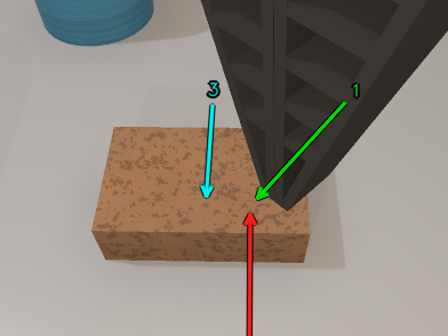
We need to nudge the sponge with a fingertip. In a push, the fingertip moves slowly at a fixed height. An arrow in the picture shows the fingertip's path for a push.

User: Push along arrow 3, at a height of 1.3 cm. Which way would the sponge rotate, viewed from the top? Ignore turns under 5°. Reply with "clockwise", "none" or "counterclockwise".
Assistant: none
